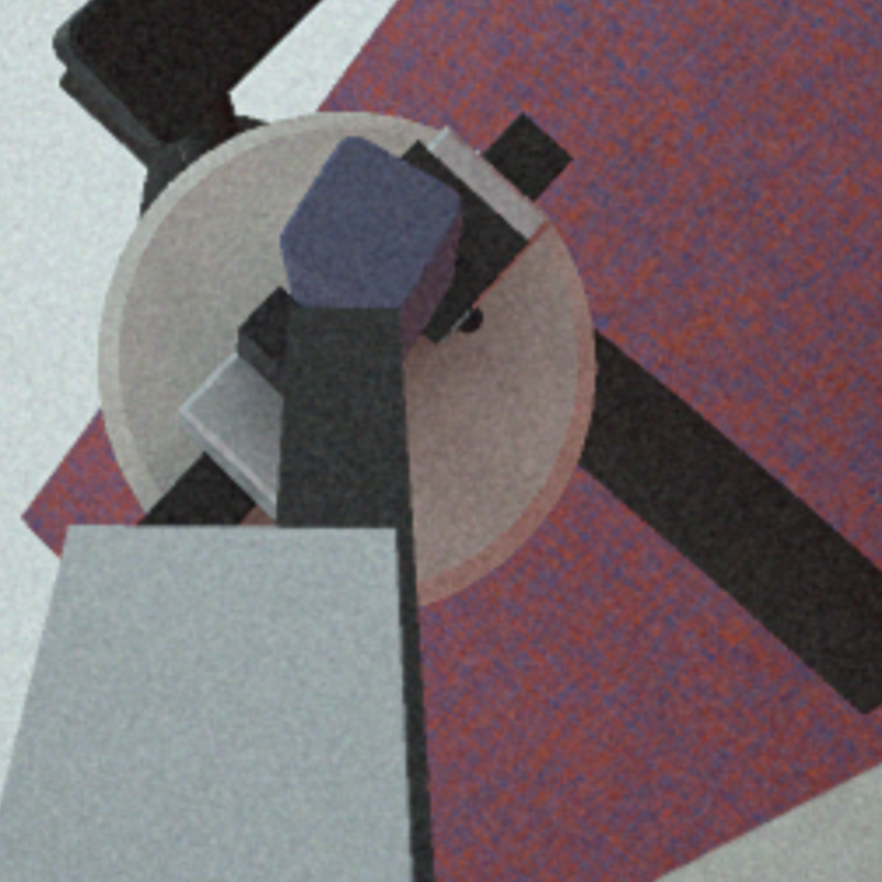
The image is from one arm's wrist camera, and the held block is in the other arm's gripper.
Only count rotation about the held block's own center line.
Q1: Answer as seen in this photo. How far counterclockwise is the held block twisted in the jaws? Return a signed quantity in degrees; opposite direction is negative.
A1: 11.3
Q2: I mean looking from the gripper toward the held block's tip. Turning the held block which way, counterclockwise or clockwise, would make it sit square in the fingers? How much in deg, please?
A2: Counterclockwise, 11.3 degrees
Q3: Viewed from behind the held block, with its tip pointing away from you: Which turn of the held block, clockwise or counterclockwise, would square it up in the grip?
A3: Counterclockwise
